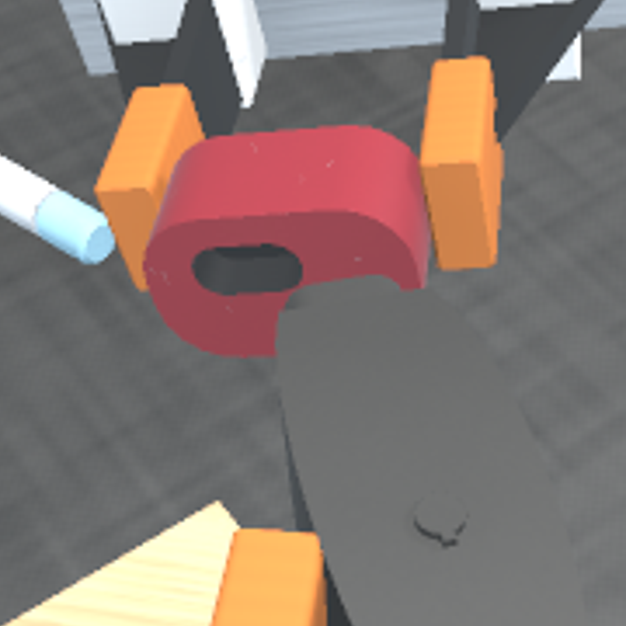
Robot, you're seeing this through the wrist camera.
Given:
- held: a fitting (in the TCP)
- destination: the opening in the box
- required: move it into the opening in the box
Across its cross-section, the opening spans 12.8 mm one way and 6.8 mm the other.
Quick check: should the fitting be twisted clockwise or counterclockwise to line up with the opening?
counterclockwise

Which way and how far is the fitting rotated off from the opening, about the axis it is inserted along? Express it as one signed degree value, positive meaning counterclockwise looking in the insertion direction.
-10°

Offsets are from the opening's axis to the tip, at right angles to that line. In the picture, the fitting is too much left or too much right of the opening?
Too much right

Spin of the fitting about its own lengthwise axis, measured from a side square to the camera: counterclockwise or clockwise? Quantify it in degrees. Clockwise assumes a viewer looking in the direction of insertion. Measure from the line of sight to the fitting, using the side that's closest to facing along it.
12 deg clockwise

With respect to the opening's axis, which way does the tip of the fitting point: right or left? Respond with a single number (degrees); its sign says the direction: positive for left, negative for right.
20

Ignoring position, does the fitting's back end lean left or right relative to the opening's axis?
Right

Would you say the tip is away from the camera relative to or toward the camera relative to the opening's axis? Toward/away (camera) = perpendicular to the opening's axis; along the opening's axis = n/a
Toward

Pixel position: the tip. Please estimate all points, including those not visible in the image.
(342, 303)

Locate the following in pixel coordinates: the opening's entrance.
(247, 270)

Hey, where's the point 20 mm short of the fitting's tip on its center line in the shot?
(391, 443)

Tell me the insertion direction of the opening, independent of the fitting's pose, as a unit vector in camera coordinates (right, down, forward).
[0.05, -0.78, 0.62]

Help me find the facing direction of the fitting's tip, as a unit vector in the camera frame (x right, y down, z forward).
[-0.29, -0.77, 0.57]

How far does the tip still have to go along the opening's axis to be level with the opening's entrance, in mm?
14.0 mm

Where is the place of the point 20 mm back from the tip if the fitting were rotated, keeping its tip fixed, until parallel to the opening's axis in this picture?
(315, 446)

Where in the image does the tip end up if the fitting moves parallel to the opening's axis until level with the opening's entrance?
(357, 218)
